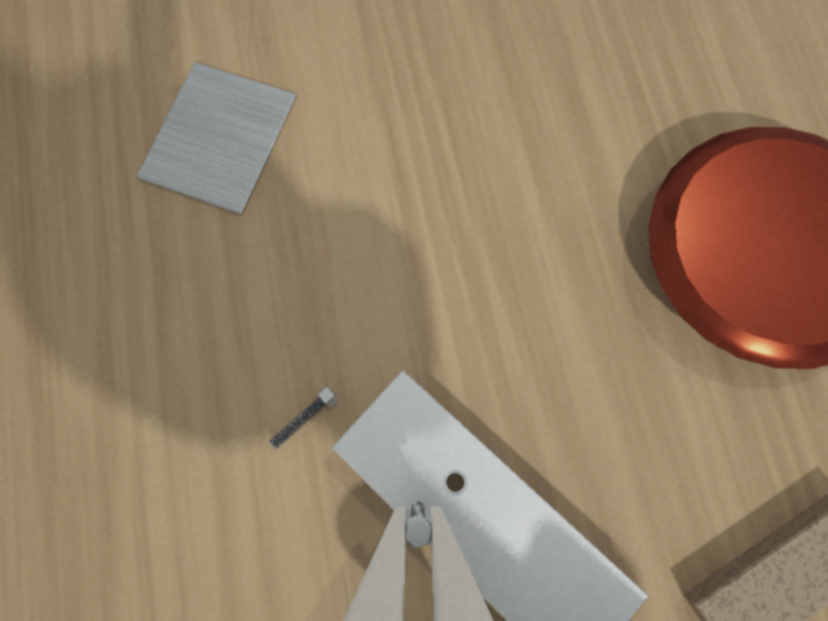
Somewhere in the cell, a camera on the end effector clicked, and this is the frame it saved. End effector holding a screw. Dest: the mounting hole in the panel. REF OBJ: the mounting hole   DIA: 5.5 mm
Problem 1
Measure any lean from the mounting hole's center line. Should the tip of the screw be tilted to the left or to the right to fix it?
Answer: The tip should be tilted to the right.

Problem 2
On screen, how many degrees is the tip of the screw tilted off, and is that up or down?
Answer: 4°, up

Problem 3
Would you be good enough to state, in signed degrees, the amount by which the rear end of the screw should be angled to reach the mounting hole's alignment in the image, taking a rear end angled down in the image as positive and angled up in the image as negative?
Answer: -4°

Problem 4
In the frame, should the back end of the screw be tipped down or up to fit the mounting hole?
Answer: up

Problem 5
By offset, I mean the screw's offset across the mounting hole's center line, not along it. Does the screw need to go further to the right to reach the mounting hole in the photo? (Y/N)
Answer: Y

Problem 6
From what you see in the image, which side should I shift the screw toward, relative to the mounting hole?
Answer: The right

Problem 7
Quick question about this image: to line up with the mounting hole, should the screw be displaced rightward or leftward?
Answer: It should be displaced rightward.

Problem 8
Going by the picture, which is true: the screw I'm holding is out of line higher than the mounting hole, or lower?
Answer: lower

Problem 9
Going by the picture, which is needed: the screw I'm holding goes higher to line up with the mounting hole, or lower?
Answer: higher
